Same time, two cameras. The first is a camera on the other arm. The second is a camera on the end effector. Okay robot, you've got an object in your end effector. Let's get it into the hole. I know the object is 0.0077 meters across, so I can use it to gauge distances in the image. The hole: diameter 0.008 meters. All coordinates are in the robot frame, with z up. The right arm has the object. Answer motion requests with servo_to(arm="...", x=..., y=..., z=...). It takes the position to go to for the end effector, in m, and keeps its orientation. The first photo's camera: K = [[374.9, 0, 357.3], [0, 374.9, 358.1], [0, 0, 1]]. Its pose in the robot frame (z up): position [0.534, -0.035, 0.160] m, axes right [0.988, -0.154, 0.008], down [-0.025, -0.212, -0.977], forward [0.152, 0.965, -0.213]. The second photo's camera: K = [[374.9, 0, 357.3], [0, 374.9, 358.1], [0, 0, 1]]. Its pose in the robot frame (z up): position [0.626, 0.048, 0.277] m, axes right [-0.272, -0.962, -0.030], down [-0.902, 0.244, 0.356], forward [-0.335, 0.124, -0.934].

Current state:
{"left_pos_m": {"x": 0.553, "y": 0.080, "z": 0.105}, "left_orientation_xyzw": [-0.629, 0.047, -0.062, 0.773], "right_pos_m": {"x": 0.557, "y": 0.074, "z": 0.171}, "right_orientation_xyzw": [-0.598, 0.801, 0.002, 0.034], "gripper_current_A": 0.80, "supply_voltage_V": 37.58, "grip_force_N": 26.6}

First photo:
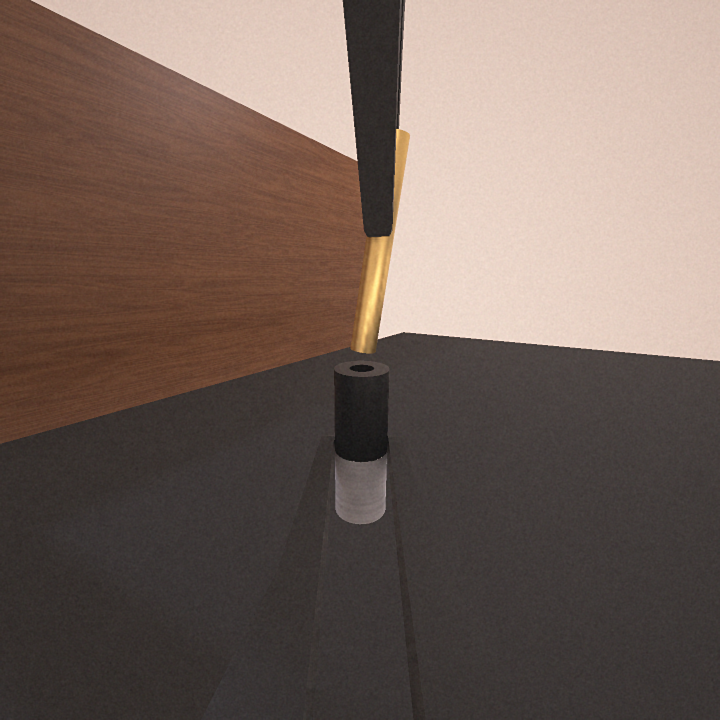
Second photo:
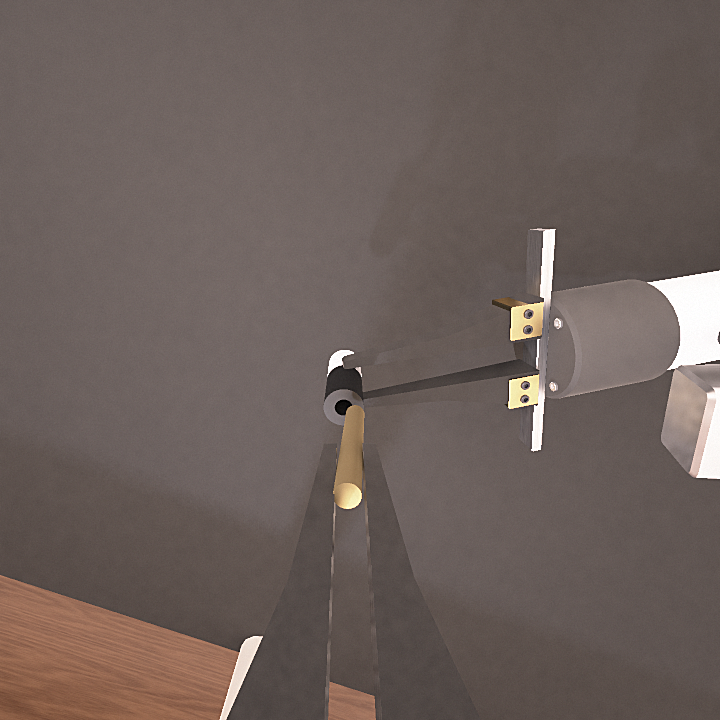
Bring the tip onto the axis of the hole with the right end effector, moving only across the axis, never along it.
servo_to(arm="right", x=0.558, y=0.079, z=0.171)

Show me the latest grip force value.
26.6 N

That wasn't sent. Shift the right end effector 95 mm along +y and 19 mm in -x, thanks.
servo_to(arm="right", x=0.538, y=0.169, z=0.171)
